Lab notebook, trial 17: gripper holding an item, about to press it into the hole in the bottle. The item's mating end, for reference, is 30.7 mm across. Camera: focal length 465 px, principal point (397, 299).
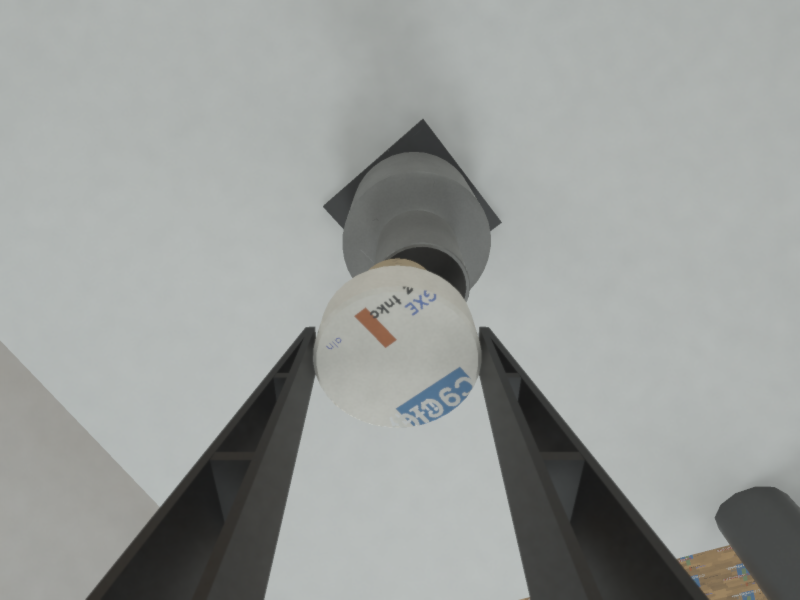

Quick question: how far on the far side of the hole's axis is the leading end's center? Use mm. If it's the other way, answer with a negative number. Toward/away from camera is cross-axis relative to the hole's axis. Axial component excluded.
-2
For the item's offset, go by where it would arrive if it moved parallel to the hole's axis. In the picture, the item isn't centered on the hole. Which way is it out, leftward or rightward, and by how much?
Leftward, 8 mm
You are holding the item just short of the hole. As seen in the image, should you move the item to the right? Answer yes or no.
Yes
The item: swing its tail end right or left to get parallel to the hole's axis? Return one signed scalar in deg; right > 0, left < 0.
0
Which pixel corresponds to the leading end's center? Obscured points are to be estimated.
(397, 295)
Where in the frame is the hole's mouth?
(421, 289)
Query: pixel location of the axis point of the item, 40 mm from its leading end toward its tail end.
(397, 363)
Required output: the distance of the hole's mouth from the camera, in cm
16.3 cm
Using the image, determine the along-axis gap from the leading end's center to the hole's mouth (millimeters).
8 mm
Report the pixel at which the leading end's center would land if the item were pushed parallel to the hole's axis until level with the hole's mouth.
(397, 285)
